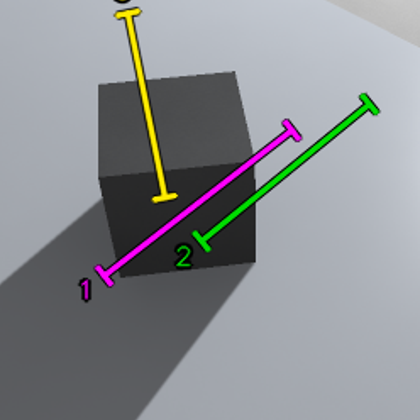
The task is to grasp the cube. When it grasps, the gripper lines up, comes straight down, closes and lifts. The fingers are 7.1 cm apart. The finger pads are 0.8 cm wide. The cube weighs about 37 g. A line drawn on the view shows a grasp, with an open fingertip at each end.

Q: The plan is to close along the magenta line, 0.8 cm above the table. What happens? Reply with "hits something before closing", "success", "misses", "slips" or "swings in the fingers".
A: success
